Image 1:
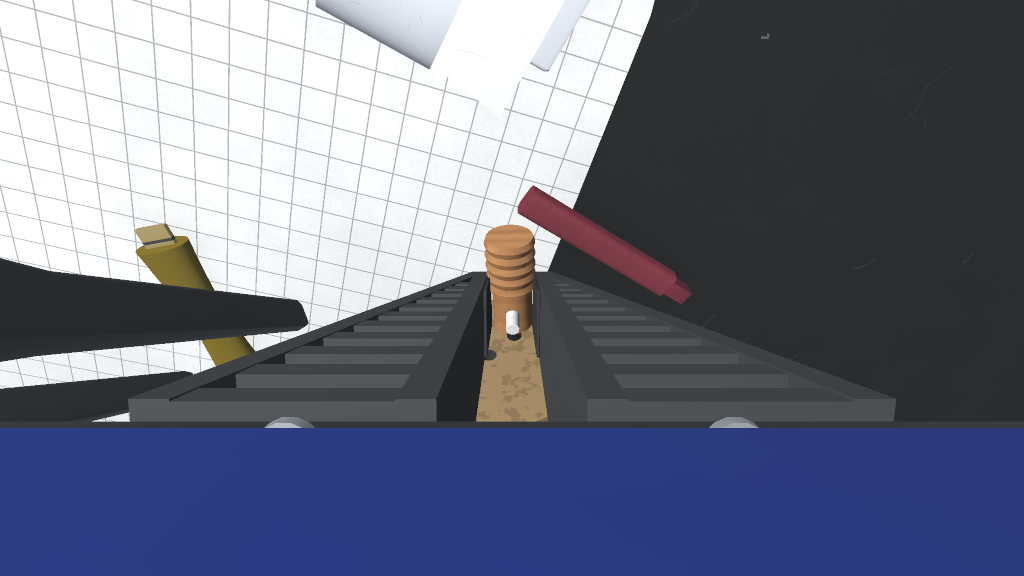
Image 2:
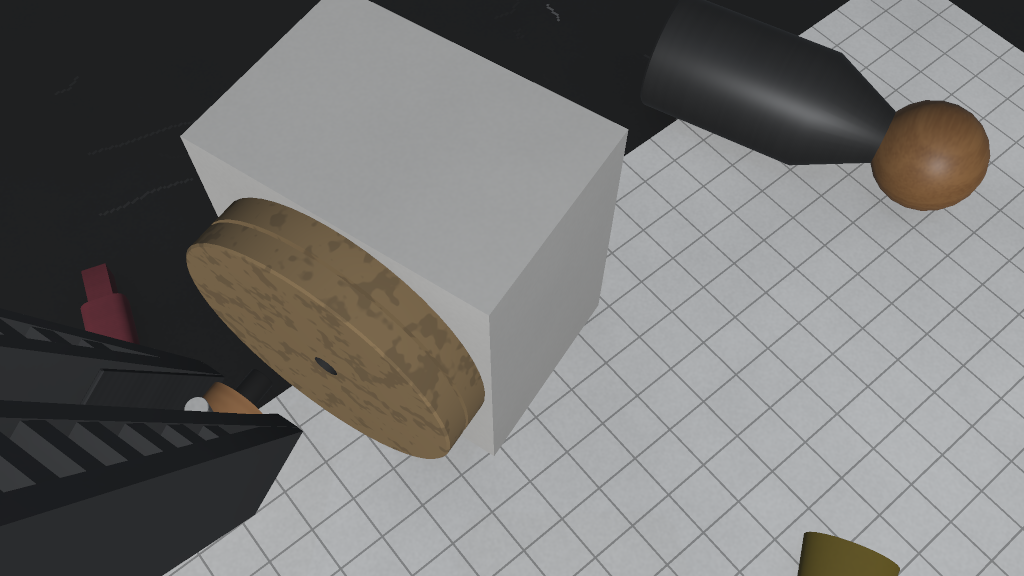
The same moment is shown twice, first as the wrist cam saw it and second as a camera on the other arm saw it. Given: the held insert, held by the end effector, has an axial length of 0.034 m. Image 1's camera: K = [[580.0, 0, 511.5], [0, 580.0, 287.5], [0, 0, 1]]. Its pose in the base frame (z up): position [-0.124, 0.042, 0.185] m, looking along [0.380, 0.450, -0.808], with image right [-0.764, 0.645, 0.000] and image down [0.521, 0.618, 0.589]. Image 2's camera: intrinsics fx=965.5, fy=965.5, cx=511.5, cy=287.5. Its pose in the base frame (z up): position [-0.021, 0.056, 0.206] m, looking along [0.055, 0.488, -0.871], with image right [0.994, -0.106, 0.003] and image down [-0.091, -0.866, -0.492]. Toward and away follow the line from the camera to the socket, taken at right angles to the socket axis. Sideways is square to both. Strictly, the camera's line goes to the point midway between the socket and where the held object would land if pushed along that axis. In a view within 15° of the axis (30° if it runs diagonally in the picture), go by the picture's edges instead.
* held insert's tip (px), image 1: (514, 336)
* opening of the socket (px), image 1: (488, 355)
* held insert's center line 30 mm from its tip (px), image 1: (509, 248)
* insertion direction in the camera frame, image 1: [0.02, 0.81, 0.59]
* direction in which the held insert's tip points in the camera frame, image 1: [0.04, 0.79, 0.61]
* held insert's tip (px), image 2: (262, 376)
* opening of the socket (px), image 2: (325, 366)
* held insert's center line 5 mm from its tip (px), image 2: (243, 400)
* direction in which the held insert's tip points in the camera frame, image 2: [0.53, -0.72, 0.45]
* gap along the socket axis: 7.2 mm
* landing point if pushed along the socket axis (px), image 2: (290, 344)
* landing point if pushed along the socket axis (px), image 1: (514, 354)
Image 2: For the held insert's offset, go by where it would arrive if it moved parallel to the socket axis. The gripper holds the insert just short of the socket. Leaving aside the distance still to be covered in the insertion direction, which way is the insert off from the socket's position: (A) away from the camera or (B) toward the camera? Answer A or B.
A
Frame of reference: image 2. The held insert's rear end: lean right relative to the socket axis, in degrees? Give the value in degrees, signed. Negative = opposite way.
0
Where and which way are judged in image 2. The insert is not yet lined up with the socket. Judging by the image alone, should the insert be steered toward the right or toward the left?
Toward the right
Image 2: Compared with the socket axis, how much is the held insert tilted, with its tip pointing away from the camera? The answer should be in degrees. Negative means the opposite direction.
2
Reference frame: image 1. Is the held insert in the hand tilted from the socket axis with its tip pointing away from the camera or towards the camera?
away
